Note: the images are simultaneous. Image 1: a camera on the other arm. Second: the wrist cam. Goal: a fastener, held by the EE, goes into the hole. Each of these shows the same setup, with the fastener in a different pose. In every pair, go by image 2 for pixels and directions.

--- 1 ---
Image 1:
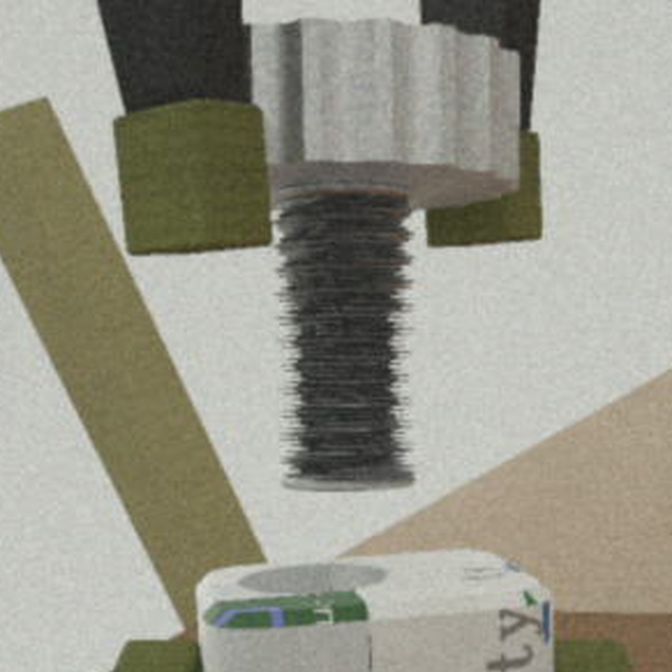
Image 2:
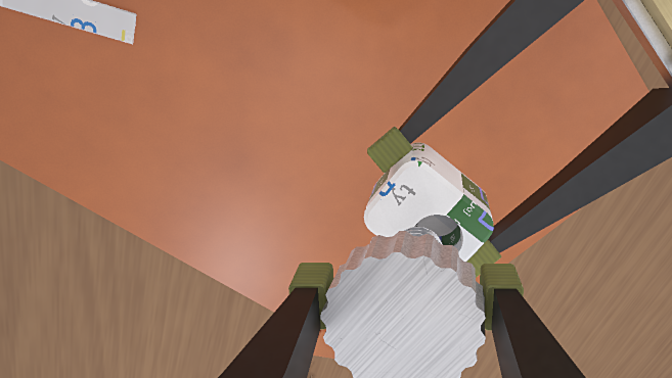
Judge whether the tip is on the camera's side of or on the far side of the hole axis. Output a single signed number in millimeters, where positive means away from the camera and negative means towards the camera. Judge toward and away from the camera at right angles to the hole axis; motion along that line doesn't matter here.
0
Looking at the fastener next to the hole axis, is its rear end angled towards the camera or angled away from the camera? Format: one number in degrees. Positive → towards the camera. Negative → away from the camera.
0
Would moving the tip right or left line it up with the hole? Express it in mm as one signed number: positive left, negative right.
-7
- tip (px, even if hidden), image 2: [418, 249]
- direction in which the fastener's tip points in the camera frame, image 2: [0.10, -0.39, 0.92]

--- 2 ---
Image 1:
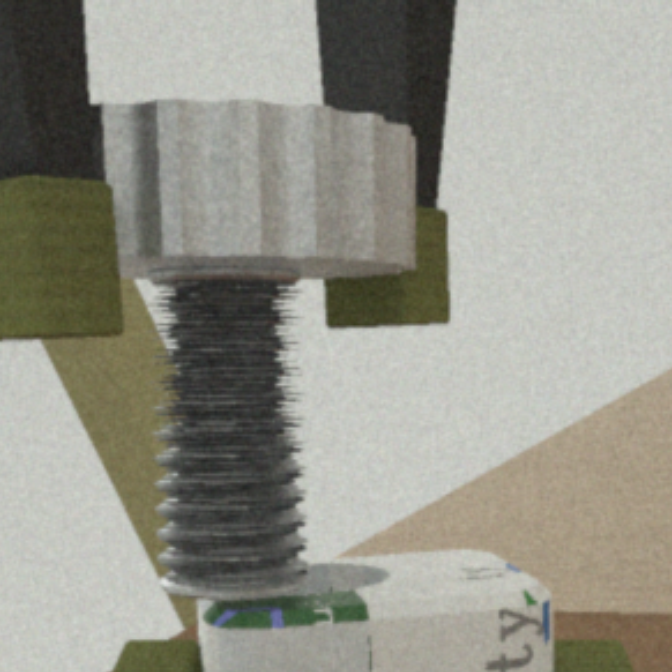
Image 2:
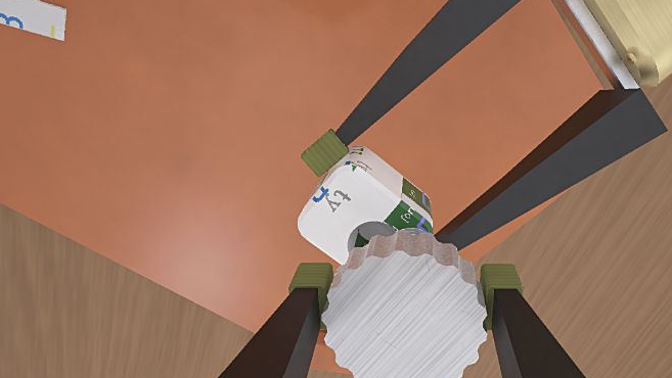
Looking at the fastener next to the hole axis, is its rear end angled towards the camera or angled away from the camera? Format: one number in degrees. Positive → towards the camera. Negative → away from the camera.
1
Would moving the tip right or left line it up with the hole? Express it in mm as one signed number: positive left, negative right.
14
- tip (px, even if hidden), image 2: [411, 250]
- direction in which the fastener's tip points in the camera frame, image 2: [0.04, -0.37, 0.93]
